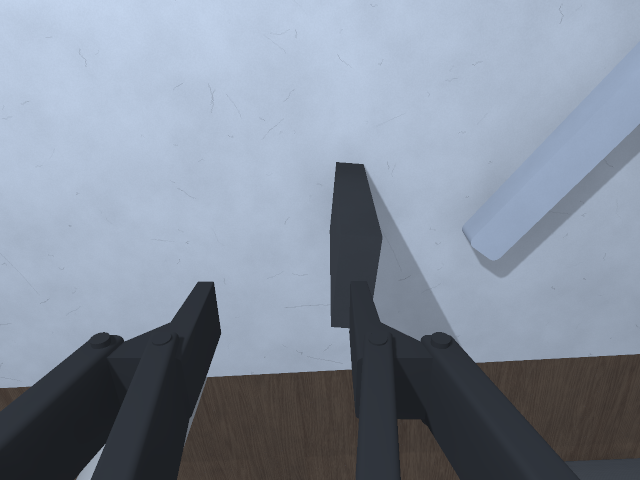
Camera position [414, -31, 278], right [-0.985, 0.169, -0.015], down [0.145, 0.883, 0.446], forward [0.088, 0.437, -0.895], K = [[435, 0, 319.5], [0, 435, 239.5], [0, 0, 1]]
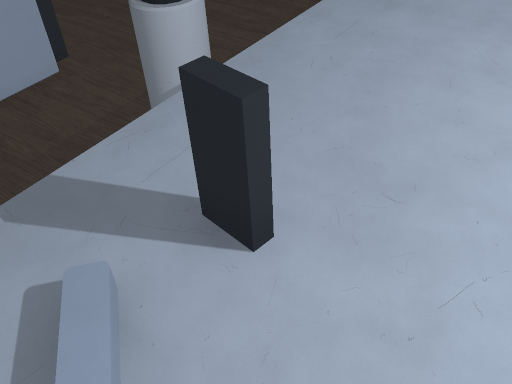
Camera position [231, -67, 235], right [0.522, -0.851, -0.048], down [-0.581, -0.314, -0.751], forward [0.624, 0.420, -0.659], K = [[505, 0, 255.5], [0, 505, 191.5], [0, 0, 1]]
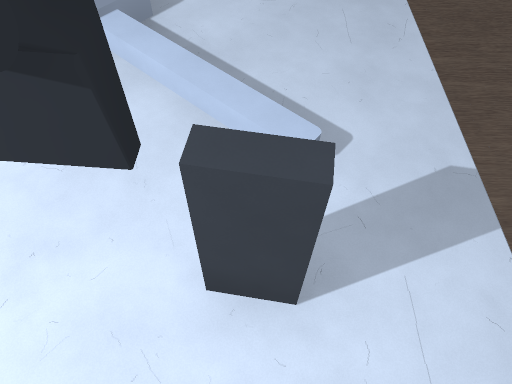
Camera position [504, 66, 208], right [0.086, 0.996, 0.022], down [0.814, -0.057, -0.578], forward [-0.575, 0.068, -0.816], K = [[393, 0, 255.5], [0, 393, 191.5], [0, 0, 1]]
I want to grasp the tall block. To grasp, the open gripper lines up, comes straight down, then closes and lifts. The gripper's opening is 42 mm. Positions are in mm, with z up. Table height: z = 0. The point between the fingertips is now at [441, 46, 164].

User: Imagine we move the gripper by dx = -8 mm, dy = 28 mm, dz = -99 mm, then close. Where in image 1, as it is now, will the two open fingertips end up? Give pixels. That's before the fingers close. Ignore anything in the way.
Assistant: [285, 242] and [362, 241]

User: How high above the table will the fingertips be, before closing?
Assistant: 65 mm

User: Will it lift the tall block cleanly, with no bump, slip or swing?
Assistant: No

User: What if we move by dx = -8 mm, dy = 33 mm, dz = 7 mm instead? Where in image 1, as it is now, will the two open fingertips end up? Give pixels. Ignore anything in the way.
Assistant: [264, 397] and [389, 397]

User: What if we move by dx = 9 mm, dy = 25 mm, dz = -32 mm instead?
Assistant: [231, 316] and [333, 316]
